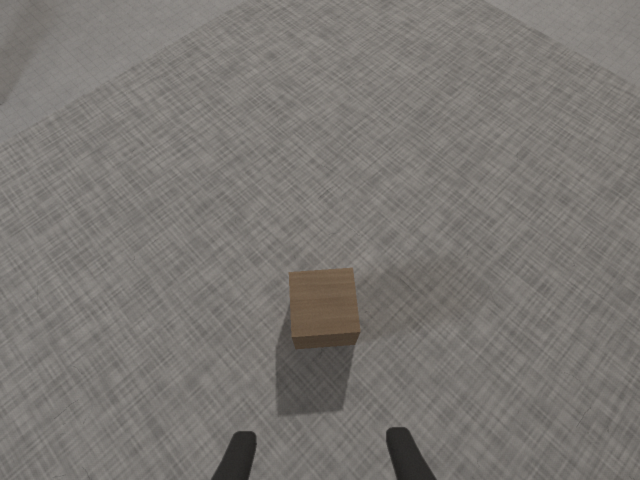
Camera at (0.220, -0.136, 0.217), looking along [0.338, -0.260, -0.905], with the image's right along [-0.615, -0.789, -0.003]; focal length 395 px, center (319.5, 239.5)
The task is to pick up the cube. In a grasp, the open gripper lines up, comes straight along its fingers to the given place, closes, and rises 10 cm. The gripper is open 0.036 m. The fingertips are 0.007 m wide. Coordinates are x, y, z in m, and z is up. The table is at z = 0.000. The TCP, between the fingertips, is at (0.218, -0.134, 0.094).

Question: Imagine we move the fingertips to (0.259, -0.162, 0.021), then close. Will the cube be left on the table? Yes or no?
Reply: Yes
